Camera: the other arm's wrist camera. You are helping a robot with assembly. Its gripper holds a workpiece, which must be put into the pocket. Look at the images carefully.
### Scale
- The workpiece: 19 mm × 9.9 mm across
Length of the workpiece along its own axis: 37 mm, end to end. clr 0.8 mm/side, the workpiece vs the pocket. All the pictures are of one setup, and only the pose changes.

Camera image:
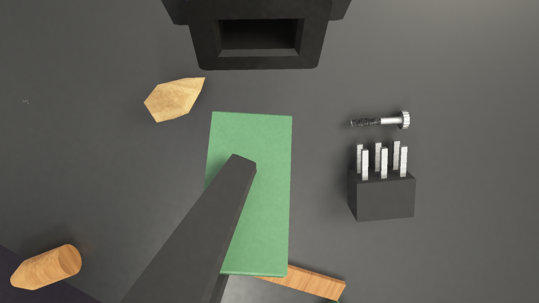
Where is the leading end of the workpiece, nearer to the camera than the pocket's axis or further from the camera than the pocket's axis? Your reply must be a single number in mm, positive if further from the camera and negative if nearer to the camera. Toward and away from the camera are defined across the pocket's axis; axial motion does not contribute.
+2.6
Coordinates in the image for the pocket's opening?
[258, 39]

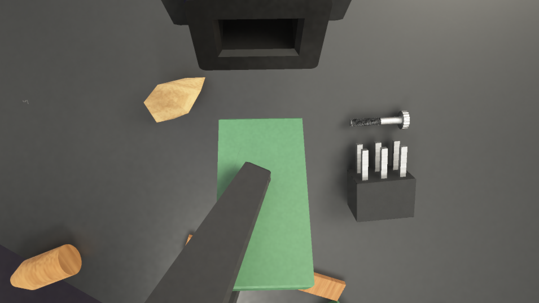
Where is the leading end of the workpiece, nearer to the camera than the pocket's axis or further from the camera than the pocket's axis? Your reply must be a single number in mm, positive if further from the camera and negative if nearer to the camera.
0.0
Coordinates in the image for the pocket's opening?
[258, 39]

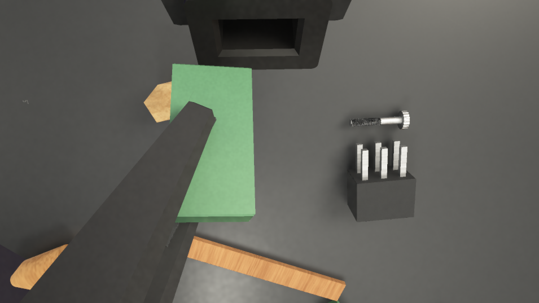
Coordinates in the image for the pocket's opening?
[258, 39]

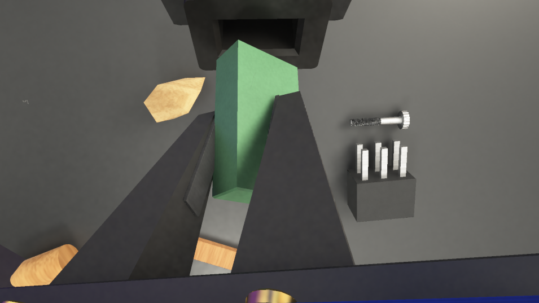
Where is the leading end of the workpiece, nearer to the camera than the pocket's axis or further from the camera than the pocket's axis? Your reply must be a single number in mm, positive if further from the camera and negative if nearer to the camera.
0.0
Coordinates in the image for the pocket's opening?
[258, 39]

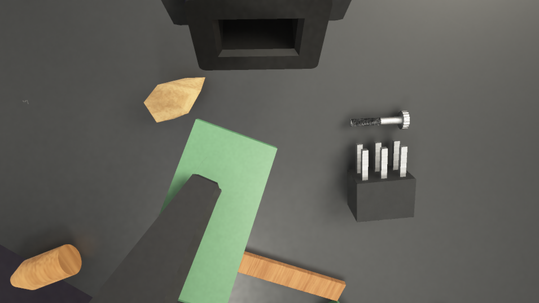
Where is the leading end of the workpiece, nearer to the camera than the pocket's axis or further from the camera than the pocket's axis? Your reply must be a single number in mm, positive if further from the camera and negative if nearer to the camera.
-1.3
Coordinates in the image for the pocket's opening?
[258, 39]
